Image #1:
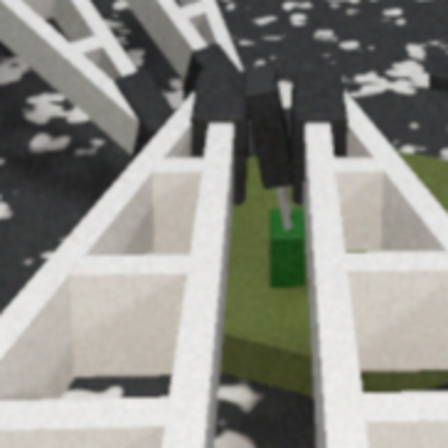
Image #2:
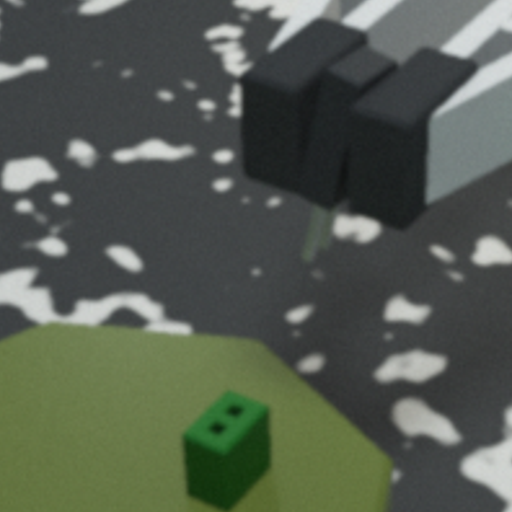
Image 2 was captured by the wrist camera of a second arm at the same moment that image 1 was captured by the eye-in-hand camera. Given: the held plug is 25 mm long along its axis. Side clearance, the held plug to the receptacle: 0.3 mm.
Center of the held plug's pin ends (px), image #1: (287, 219)
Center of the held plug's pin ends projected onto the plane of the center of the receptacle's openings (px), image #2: (316, 331)
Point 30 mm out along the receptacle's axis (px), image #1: (290, 59)
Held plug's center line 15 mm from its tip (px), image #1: (271, 136)
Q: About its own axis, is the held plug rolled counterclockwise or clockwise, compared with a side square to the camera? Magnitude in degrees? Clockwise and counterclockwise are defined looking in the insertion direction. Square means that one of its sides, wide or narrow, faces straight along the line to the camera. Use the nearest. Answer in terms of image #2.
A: 24° clockwise
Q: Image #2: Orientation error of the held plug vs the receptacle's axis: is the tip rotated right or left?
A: Left
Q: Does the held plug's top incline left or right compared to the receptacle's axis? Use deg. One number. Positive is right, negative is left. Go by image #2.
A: 12
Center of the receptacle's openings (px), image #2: (225, 418)
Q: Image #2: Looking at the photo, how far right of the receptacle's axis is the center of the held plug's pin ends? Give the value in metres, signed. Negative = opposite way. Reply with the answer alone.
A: 0.011
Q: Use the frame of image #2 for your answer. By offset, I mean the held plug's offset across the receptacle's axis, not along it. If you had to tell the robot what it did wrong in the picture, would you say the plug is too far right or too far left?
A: I'd say it's too far right.
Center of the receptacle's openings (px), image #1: (287, 221)
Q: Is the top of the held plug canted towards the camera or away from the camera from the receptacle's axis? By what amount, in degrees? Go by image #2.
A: 1° towards
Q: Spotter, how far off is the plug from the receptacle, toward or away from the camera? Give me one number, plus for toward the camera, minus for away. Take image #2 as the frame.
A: -15 mm
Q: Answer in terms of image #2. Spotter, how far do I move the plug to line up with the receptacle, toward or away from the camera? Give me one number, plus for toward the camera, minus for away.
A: +15 mm
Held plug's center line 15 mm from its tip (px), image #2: (343, 143)
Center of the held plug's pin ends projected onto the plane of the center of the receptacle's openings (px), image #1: (286, 288)
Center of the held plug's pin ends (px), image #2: (315, 252)
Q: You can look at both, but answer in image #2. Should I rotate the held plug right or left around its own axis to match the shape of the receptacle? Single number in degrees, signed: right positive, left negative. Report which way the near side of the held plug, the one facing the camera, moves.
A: 0
